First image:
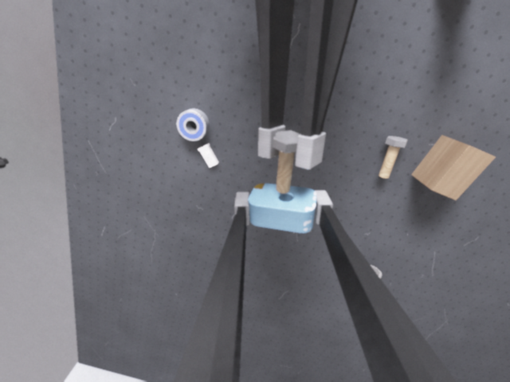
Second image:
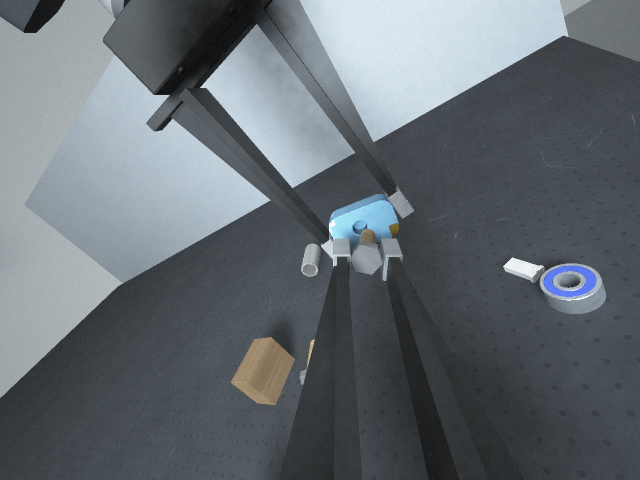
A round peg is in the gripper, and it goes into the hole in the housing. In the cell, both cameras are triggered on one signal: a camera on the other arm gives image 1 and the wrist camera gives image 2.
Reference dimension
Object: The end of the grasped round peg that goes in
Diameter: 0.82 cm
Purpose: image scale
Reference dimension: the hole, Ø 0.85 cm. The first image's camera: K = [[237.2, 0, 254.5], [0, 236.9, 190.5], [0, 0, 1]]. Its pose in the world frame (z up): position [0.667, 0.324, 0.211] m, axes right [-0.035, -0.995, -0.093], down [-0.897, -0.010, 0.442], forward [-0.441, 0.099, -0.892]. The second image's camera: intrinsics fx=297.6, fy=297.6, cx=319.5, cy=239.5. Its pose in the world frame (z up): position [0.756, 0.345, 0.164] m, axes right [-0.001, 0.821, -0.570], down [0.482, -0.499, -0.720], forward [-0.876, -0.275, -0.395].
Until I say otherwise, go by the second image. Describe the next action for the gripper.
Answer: Swing the round peg's tail end 5° right, pivoting on its leading end. Shift the round peg 3.7 mm left and 4.3 mm closer to the camera. Then push it straight in.
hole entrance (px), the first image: (285, 196)
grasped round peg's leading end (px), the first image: (282, 189)
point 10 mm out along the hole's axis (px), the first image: (286, 182)
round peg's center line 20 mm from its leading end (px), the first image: (286, 160)
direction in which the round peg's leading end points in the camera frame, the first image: [-0.02, 0.79, 0.61]
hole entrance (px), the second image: (360, 228)
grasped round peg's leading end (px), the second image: (367, 235)
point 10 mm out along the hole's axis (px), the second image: (360, 234)
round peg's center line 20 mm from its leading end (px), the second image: (366, 248)
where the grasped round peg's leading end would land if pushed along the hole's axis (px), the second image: (367, 234)
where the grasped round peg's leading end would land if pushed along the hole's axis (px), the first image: (282, 191)
